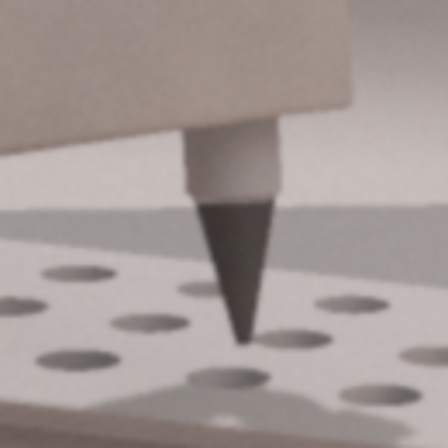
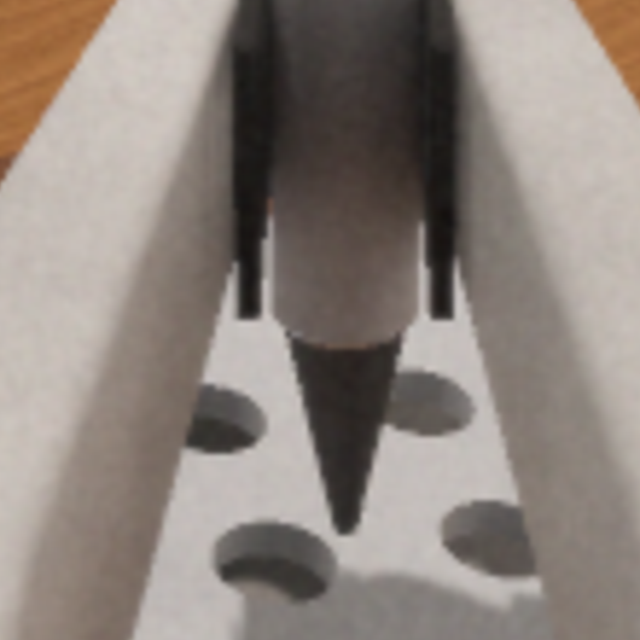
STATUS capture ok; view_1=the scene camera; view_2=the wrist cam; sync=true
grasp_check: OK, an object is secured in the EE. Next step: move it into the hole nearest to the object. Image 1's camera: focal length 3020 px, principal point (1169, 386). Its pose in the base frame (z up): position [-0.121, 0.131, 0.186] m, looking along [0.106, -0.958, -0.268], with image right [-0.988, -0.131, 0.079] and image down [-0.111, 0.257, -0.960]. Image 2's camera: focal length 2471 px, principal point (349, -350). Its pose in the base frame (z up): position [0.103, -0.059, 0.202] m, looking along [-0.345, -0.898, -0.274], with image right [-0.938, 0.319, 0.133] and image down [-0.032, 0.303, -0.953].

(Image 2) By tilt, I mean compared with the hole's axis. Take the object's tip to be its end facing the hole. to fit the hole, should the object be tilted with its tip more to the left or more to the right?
left
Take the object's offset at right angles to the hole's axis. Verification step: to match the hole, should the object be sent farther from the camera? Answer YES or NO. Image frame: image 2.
YES
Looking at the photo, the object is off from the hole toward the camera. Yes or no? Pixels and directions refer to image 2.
Yes
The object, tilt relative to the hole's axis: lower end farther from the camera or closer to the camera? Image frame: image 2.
closer
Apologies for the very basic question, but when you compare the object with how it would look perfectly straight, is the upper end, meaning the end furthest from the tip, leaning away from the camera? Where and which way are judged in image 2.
Yes
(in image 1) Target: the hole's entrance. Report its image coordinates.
(228, 377)
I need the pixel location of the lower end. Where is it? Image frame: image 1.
(243, 345)
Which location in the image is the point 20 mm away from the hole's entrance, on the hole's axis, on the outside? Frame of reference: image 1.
(228, 223)
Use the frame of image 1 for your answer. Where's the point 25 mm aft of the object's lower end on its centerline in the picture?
(231, 143)
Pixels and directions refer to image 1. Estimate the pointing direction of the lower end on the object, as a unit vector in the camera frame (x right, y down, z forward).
[0.01, 0.99, 0.16]
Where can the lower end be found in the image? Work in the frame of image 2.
(345, 528)
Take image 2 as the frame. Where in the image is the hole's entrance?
(275, 561)
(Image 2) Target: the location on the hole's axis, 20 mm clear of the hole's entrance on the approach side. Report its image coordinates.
(306, 345)
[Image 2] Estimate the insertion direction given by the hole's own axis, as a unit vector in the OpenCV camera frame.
[-0.13, 0.95, 0.27]
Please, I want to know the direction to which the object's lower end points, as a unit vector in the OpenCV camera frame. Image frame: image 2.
[0.00, 0.98, 0.22]
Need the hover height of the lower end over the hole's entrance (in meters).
0.0058 m
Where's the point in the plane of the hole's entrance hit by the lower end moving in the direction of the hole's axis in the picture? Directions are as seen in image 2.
(336, 589)
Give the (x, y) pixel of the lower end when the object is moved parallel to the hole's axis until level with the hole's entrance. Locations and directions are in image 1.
(244, 389)
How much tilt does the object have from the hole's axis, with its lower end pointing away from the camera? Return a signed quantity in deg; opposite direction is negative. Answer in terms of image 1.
-8
